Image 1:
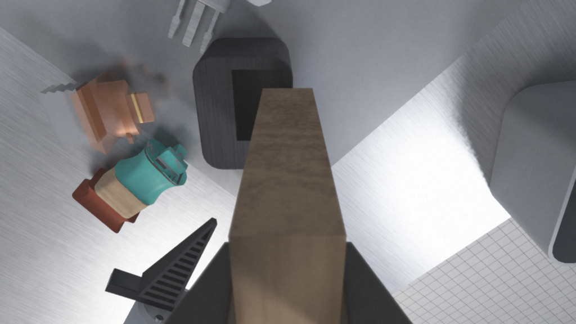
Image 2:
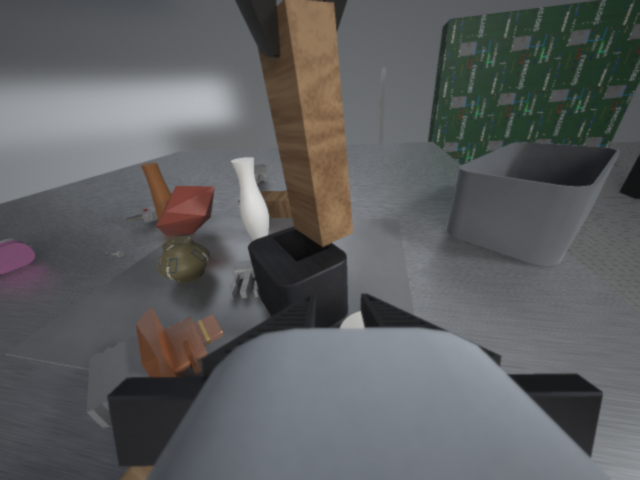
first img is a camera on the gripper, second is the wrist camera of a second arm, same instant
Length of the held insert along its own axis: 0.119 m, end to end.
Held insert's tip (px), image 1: (287, 124)
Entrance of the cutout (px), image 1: (258, 106)
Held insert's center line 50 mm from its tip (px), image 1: (287, 167)
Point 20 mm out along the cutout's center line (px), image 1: (257, 121)
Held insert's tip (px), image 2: (322, 230)
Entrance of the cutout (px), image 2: (299, 242)
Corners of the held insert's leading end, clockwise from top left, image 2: (294, 228), (322, 217), (353, 232), (322, 246)
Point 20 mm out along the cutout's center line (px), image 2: (296, 217)
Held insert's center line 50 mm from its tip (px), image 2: (311, 159)
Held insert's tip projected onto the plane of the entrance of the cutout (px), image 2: (323, 239)
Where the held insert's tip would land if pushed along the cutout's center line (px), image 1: (287, 119)
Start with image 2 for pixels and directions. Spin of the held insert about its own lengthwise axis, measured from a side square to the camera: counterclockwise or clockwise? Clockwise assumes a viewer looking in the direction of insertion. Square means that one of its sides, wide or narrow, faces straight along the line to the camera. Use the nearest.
Counterclockwise
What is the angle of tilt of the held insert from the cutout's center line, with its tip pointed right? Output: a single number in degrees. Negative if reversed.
3
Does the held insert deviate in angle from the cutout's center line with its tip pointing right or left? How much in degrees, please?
Right, 3°
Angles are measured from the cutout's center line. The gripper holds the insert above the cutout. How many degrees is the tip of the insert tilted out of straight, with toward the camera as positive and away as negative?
+2°
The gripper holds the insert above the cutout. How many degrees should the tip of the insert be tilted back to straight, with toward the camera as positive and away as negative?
-2°
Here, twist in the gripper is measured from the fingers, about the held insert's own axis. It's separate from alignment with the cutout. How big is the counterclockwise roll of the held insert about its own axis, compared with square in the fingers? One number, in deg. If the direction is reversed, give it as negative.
0
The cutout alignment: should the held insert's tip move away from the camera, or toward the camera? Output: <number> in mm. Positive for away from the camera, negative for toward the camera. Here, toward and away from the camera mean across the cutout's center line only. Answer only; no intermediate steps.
-1
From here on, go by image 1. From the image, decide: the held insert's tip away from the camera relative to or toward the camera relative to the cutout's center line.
Away
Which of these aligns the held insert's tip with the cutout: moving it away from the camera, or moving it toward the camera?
Toward
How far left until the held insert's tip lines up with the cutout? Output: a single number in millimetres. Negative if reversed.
16
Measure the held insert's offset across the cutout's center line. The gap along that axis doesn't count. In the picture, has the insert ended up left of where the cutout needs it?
No
